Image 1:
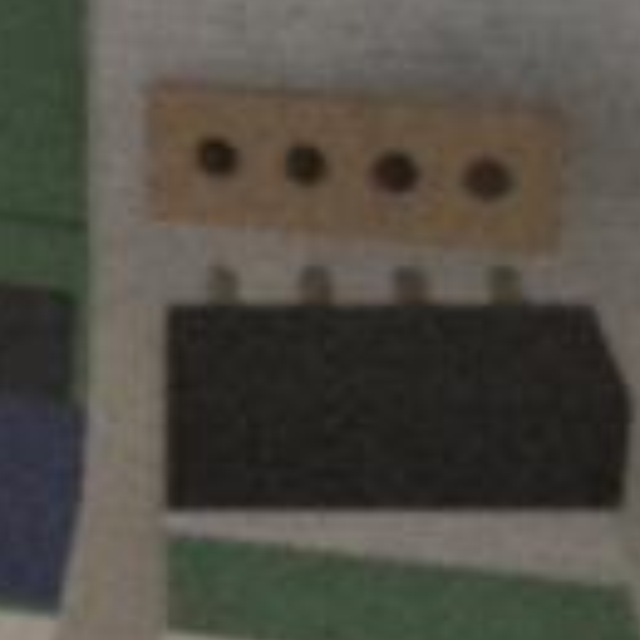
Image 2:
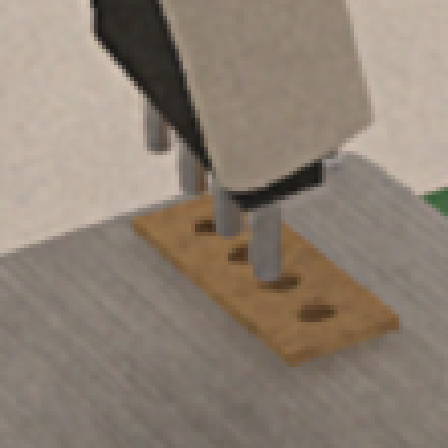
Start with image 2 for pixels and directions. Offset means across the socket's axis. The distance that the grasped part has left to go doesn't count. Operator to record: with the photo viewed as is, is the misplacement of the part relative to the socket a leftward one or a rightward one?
Leftward

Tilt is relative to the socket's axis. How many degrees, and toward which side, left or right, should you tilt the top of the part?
4 degrees, left

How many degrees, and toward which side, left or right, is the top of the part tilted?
4 degrees, right

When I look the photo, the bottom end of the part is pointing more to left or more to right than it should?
left

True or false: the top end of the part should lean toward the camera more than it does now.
False

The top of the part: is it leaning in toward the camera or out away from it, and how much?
In toward the camera, 12 degrees

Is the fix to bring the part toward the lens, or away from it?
Away from the lens, 4.6 mm.

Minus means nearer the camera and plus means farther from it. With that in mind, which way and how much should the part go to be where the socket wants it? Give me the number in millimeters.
+4.6 mm
